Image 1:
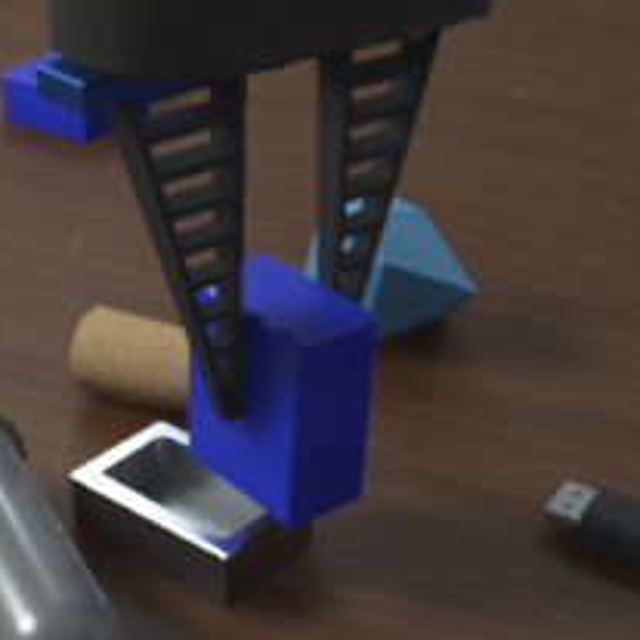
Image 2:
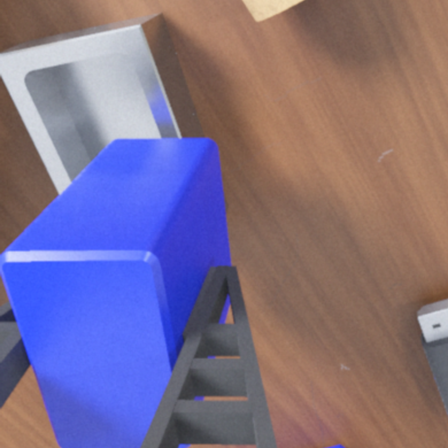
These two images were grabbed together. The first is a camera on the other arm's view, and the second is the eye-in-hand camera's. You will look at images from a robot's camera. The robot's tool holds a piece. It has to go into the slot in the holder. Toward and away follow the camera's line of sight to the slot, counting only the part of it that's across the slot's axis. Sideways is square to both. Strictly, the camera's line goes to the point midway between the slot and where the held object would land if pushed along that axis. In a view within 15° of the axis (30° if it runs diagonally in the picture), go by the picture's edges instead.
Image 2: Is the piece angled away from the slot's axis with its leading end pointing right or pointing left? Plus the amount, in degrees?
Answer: 1° left
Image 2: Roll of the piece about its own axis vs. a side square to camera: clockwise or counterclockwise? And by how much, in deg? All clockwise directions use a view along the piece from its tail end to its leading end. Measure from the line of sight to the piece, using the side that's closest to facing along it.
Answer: 31° counterclockwise
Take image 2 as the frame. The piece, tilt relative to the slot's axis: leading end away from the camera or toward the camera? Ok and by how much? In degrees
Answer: 1° away
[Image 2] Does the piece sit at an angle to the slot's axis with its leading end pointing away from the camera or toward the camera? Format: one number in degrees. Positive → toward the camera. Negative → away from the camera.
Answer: -1
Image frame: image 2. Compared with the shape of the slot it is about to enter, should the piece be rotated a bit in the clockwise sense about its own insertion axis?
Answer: No
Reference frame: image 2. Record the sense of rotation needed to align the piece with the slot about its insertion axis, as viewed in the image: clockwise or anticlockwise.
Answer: anticlockwise
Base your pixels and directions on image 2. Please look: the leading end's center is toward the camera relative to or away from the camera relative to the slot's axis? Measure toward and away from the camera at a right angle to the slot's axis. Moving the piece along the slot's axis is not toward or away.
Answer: Away
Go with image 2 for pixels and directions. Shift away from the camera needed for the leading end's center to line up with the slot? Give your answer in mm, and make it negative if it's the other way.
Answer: -2
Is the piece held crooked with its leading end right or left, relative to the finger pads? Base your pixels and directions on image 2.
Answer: Left
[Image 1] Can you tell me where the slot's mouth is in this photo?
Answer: (191, 483)
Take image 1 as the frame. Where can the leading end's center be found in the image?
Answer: (273, 475)
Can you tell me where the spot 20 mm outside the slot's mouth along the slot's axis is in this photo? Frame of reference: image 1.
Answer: (190, 409)
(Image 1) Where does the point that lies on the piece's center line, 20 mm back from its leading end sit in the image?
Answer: (276, 398)
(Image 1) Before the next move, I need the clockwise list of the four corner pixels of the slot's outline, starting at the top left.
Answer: (95, 472), (161, 432), (289, 495), (224, 540)
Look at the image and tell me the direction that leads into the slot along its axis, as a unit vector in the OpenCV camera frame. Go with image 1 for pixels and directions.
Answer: [0.04, 0.78, 0.62]
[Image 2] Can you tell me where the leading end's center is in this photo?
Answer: (176, 221)
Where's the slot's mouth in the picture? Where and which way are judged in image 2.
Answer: (112, 153)
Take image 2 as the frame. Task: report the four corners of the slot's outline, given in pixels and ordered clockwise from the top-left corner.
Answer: (19, 72), (127, 50), (194, 224), (99, 242)
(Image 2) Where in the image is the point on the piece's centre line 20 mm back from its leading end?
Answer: (150, 271)
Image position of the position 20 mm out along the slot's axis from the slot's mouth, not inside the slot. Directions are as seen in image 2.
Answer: (72, 195)
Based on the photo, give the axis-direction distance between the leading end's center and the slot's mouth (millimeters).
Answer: 4
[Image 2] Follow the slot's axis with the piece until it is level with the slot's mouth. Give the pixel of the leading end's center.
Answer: (182, 211)
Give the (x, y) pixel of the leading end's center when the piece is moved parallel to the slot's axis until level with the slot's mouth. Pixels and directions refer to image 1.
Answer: (272, 492)
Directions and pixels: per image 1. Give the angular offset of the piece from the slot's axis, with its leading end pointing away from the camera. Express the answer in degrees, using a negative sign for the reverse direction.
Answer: -1
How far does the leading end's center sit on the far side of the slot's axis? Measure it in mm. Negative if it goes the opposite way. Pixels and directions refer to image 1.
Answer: -3
